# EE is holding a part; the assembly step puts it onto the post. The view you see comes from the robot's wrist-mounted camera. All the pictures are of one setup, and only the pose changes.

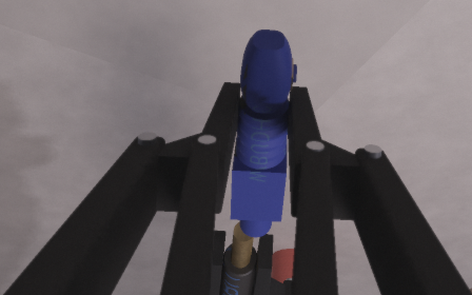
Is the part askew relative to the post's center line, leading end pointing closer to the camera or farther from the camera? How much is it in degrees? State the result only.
Closer, 6 degrees
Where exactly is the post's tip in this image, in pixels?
(244, 230)
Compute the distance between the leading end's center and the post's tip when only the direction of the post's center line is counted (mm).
10.7 mm

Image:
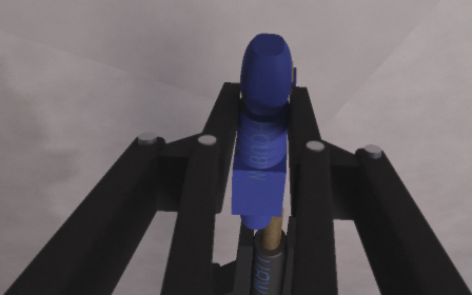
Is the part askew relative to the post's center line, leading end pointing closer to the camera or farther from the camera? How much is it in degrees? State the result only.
0 degrees
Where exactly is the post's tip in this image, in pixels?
(273, 210)
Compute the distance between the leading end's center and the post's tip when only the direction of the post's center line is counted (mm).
4.6 mm

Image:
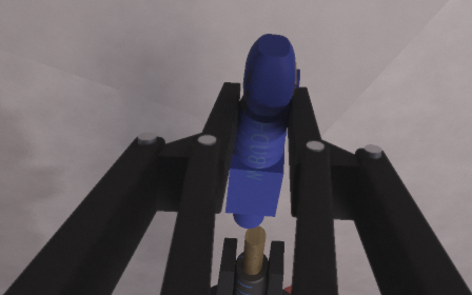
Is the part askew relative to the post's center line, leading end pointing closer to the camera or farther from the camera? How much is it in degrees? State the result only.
Farther, 2 degrees
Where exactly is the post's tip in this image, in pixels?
(255, 235)
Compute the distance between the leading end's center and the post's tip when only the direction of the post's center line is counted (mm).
14.1 mm

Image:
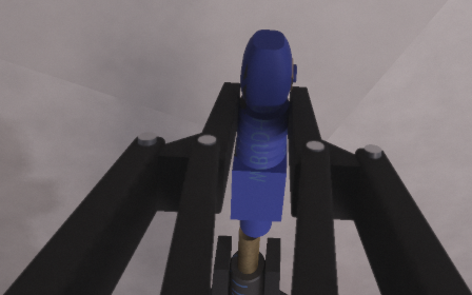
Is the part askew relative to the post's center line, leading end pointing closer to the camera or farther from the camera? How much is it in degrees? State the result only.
0 degrees
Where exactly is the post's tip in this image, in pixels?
(249, 230)
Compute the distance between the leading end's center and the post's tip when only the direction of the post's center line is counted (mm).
4.1 mm

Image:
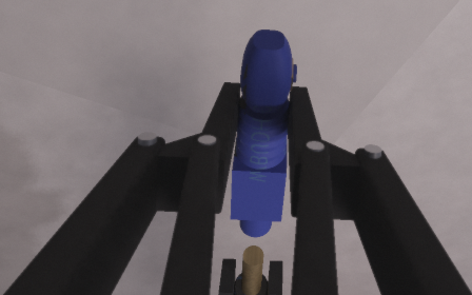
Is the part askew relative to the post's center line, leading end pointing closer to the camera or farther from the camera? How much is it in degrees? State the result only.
0 degrees
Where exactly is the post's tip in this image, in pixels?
(253, 255)
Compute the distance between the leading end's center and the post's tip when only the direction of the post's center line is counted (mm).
22.1 mm

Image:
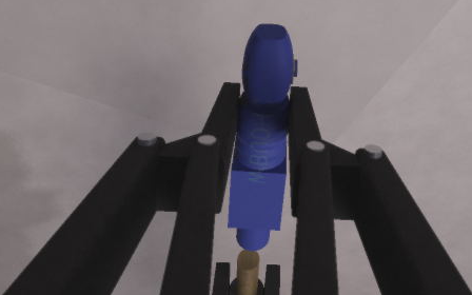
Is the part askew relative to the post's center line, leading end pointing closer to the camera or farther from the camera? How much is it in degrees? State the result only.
Closer, 7 degrees
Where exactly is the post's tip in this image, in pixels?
(248, 259)
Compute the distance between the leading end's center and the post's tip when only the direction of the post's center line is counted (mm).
10.8 mm

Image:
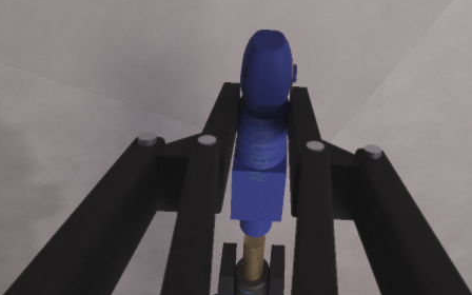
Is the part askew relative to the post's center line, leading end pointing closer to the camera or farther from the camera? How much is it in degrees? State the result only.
0 degrees
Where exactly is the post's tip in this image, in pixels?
(254, 238)
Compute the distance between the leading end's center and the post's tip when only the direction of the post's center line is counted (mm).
10.2 mm

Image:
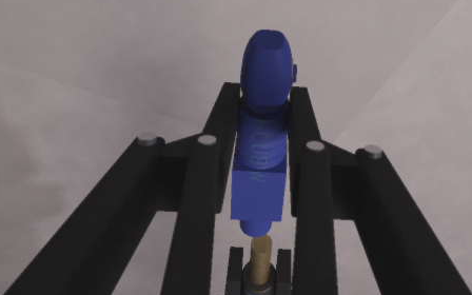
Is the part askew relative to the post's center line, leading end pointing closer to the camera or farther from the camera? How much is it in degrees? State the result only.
0 degrees
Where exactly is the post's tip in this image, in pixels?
(261, 242)
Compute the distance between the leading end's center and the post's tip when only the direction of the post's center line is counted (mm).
13.1 mm
